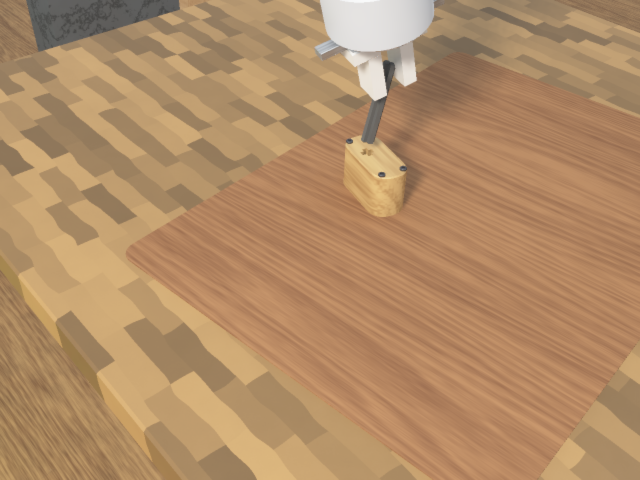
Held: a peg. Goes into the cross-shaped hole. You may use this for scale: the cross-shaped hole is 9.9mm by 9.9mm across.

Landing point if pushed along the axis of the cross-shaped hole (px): (366, 152)

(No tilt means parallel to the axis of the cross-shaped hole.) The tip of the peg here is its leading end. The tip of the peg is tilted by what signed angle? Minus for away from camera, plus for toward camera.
+11°

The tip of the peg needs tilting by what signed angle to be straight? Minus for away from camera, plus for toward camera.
-11°

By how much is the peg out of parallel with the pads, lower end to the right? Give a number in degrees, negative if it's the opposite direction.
-30

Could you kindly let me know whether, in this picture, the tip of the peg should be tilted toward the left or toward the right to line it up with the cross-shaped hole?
The tip should be tilted toward the right.

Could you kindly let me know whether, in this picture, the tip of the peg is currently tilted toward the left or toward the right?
The tip is tilted toward the left.

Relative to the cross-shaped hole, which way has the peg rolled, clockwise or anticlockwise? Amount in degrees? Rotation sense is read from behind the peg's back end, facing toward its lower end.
Hard to tell from this view: probably between 8 deg clockwise and 25 deg anticlockwise. I'd look again from closer, or from another side.
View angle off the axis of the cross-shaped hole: 56 deg
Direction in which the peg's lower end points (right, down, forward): [-0.23, 0.84, 0.49]
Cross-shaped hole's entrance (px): (367, 152)
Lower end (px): (367, 141)
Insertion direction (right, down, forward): [-0.02, 0.76, 0.65]
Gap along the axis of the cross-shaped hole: 9.5 mm
